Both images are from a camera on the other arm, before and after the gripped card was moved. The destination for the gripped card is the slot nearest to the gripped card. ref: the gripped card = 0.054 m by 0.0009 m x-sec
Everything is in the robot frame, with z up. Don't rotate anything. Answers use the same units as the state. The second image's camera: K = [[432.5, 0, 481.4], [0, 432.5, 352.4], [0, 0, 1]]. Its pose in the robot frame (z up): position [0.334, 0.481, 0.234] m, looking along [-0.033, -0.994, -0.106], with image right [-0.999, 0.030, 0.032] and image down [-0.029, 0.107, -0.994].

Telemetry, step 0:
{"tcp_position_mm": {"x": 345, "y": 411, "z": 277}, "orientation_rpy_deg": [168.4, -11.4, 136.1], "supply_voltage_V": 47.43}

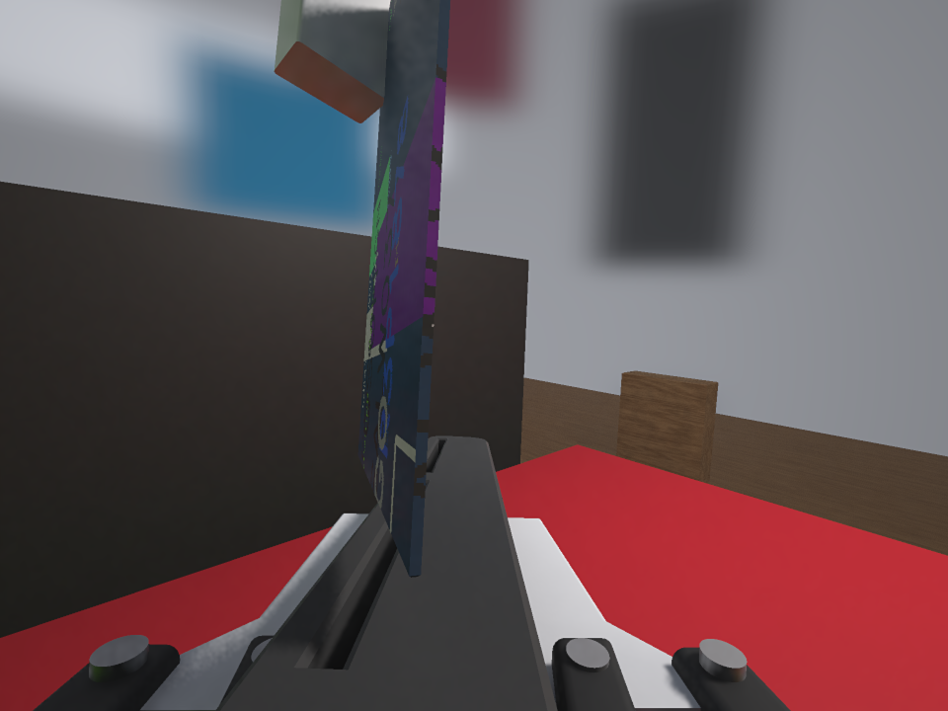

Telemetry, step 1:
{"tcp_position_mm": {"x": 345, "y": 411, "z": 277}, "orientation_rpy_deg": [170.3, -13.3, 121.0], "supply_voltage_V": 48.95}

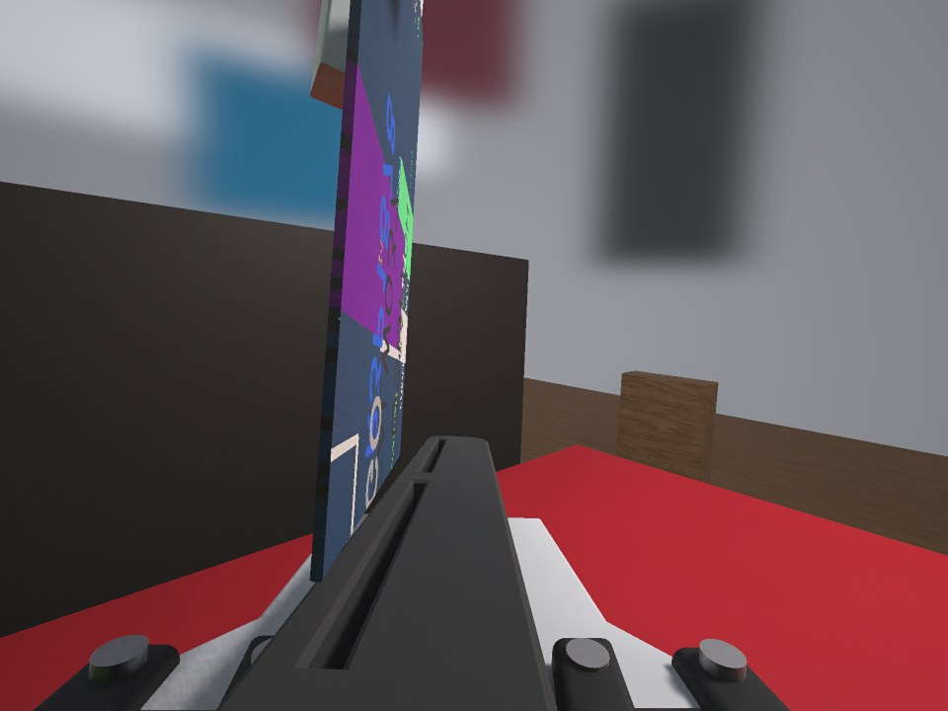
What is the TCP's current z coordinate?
277
